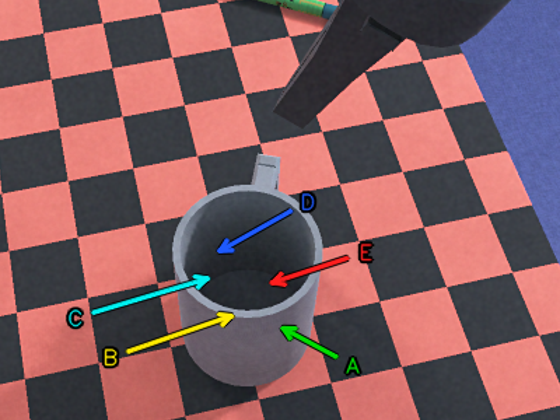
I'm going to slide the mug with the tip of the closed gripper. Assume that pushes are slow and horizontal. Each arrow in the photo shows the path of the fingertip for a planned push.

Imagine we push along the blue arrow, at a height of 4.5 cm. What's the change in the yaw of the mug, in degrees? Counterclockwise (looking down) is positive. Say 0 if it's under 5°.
21
